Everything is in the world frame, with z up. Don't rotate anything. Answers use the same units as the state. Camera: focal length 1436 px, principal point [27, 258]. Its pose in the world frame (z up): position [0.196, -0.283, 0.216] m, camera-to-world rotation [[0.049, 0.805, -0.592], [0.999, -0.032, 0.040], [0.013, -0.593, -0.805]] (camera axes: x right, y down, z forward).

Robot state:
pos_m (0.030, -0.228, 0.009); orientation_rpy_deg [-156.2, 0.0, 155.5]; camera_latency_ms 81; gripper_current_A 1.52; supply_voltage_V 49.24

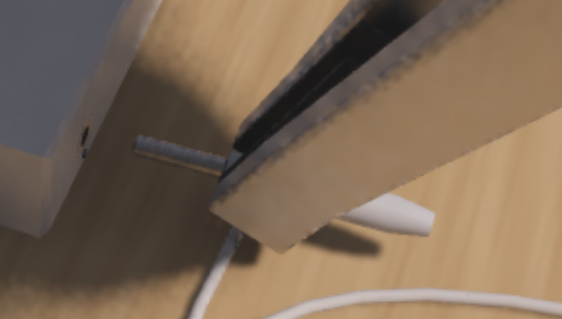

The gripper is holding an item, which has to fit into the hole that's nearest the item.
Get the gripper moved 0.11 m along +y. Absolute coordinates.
(0.030, -0.118, 0.009)
